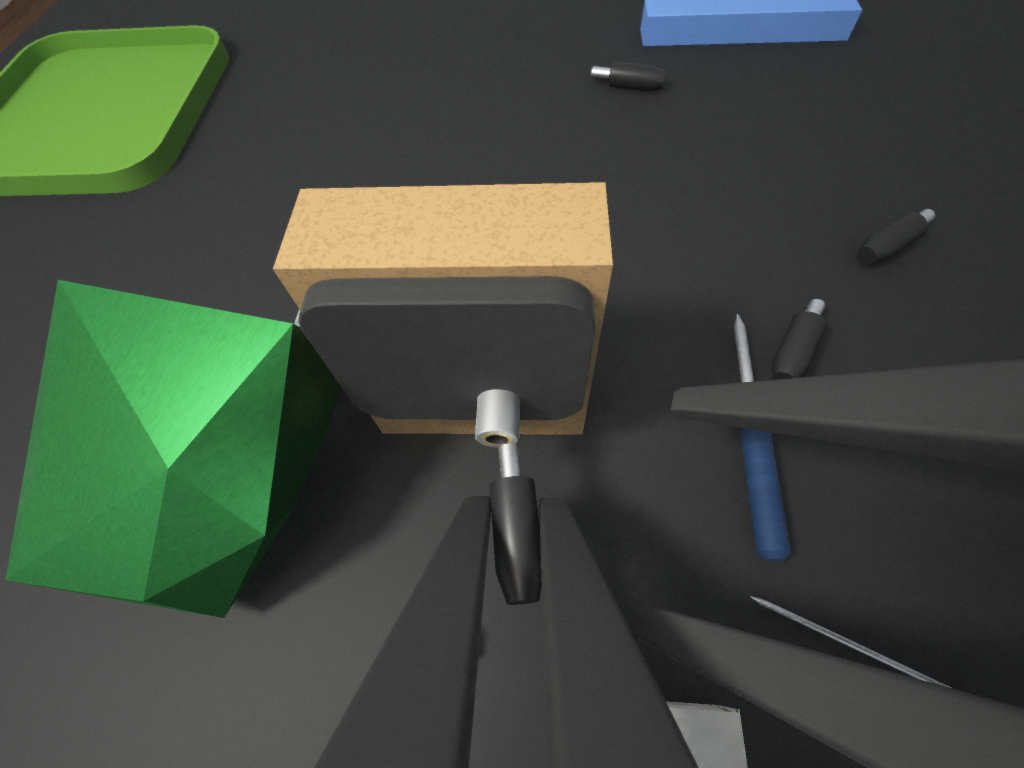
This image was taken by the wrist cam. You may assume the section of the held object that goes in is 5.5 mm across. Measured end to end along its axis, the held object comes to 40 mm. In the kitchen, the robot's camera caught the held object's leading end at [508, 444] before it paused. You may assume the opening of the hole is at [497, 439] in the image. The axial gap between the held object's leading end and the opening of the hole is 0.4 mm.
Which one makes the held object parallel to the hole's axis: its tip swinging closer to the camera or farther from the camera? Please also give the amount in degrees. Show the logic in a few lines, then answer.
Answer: If it were straight, the held object would be seen about 67° from end-on
It's seen about 67° from end-on
Its back end leans 67 - 67 = 0°
Final answer: 0°

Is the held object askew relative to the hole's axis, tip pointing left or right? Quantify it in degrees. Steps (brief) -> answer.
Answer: Tip at [508, 444]
30 mm back along its center line: [519, 559]
If it were straight, that would be at [504, 560]
The difference has a component of 14.9 px right
At about 4.14 px/mm, that's 14.9 / 4.14 = 3.6 mm
Its back end leans asin(3.6 / 30) = 7° that way, so its tip points left
Final answer: left, 7°

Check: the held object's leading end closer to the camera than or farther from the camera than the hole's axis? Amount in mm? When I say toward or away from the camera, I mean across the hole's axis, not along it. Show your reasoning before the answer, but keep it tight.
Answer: Tip at [508, 444], hole at [497, 439]
Gap along the axis ≈ 0.4 mm
Pushed straight in, it lands at [508, 443]
Its miss has a component of 3.5 px farther from the camera
Scale that way ≈ 1.45 px/mm
Offset = 3.5 / 1.45 = 2.4 mm
Final answer: farther, 2.4 mm

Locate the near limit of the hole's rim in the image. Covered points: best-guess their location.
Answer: [497, 434]

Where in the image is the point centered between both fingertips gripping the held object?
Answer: [515, 503]

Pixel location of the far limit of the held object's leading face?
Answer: [508, 447]

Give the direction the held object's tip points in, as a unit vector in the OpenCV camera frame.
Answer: [-0.09, -0.86, 0.49]

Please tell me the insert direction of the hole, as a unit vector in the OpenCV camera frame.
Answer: [0.03, -0.87, 0.49]

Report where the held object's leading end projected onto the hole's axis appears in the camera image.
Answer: [496, 440]

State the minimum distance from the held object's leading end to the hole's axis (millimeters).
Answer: 3.9 mm
